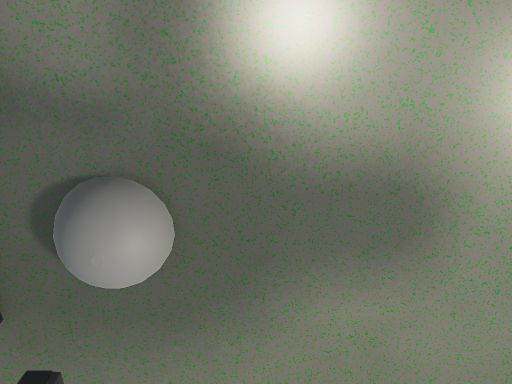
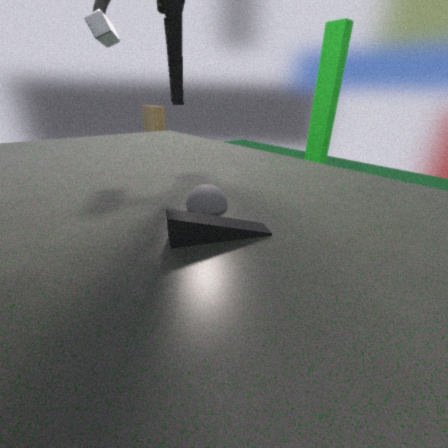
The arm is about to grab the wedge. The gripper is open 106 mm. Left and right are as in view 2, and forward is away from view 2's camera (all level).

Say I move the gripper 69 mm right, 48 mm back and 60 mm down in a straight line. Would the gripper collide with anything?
No
